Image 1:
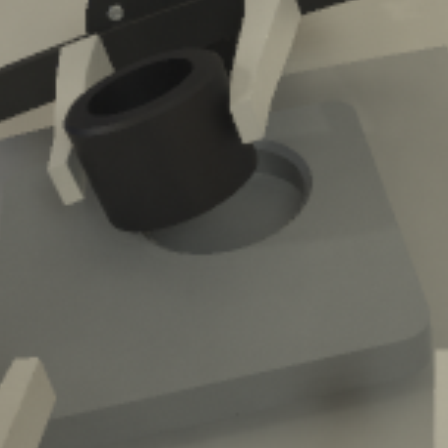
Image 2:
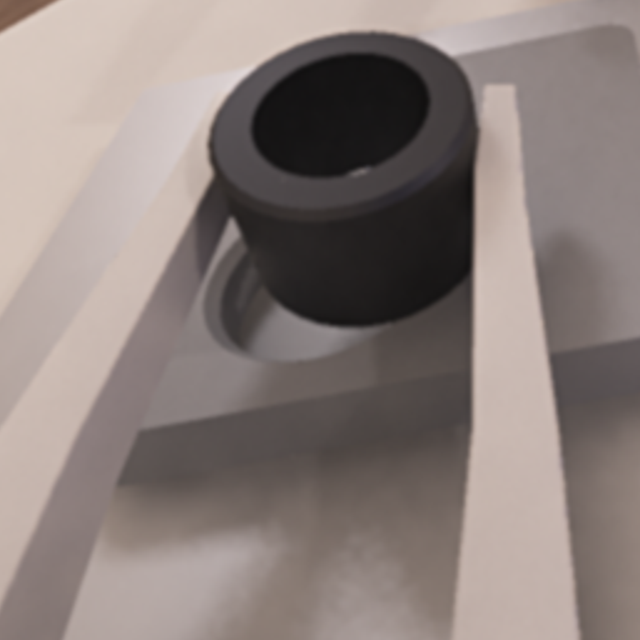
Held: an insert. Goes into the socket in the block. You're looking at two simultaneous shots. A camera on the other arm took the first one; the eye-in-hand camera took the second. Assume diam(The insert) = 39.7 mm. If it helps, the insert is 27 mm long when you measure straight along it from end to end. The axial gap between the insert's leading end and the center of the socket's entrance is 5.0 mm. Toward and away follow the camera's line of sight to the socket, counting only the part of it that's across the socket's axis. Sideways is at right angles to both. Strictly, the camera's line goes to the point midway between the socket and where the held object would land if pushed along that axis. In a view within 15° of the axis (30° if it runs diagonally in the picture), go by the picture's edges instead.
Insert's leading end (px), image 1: (181, 183)
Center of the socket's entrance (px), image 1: (221, 191)
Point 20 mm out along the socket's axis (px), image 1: (206, 125)
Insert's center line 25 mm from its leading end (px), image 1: (143, 94)
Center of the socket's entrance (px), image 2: (333, 256)
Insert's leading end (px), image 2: (374, 225)
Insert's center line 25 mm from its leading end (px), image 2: (344, 122)
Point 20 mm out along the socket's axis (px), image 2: (291, 166)
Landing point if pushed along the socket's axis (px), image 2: (384, 247)
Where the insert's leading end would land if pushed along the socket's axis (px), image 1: (185, 199)

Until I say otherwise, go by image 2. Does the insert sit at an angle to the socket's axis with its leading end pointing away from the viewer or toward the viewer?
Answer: Away

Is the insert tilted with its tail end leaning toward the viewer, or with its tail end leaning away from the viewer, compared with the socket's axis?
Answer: Toward

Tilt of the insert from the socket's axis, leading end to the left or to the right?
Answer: Left

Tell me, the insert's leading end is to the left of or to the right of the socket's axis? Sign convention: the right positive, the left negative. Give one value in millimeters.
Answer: 8.2

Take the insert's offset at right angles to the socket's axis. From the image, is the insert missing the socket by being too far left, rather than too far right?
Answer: No
